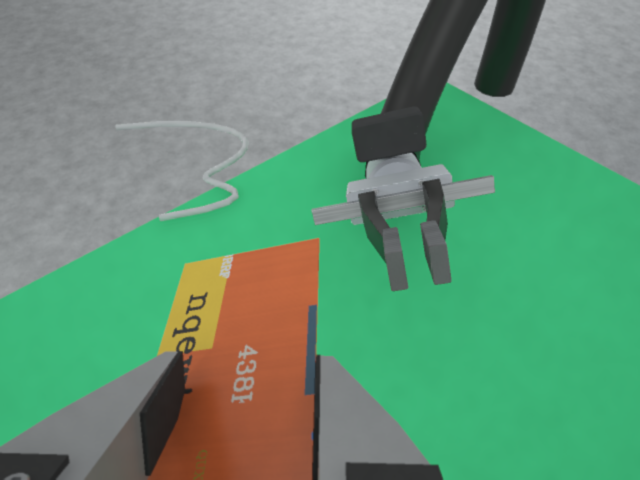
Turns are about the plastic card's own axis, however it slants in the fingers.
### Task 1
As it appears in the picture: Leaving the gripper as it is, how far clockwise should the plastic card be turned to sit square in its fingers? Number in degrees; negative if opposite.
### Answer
18
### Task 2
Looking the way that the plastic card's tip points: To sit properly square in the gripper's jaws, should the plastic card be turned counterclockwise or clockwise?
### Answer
clockwise
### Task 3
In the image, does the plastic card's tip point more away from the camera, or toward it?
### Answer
away
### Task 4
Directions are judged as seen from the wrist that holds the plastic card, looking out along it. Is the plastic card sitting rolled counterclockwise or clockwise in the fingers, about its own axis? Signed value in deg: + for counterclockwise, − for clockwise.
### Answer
18
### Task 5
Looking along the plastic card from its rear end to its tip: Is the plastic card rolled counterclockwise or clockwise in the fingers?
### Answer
counterclockwise
